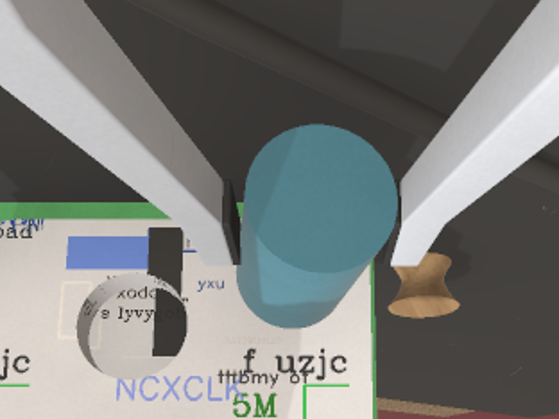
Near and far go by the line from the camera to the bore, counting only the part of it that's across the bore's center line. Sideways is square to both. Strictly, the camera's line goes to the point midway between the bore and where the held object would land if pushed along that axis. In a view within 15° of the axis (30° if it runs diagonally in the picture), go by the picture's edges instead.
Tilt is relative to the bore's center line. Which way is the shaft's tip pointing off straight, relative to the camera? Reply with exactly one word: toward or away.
away

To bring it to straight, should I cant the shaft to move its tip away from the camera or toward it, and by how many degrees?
Tip toward the camera, 8°

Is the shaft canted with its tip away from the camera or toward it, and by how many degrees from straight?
Tip away from the camera, 8°

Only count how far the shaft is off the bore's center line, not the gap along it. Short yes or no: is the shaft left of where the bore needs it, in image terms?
No

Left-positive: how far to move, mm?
41.6 mm

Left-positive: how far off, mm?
-41.6 mm

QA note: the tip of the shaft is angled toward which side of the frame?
Left
